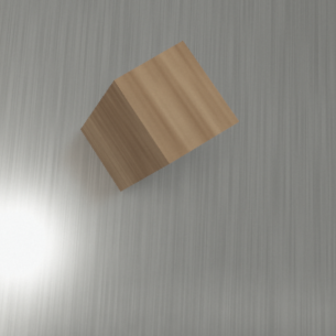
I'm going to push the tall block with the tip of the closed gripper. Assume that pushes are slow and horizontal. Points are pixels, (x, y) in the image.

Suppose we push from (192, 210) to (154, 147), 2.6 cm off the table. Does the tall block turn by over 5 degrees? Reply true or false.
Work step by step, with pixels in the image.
In the image, it goes mostly up.
The center of mass is at (147, 126). Projected to the push's height, it's at (144, 129).
The push's line passes through the center of mass.
Pushing up, through the center of mass, slides it with almost no turn.
Answer: false
